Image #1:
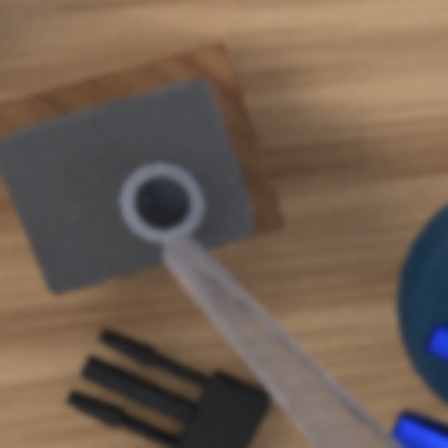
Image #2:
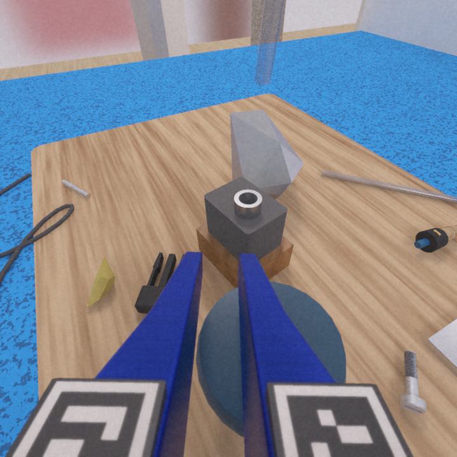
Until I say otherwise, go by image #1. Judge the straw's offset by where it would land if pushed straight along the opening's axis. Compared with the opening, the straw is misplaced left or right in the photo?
Right

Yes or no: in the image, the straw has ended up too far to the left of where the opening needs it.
No

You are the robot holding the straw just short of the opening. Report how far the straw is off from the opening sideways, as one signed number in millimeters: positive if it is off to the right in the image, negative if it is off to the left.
+6 mm

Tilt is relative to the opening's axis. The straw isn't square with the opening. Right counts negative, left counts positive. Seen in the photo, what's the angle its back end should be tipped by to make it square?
11.2°

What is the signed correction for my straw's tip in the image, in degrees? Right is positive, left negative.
11.2°
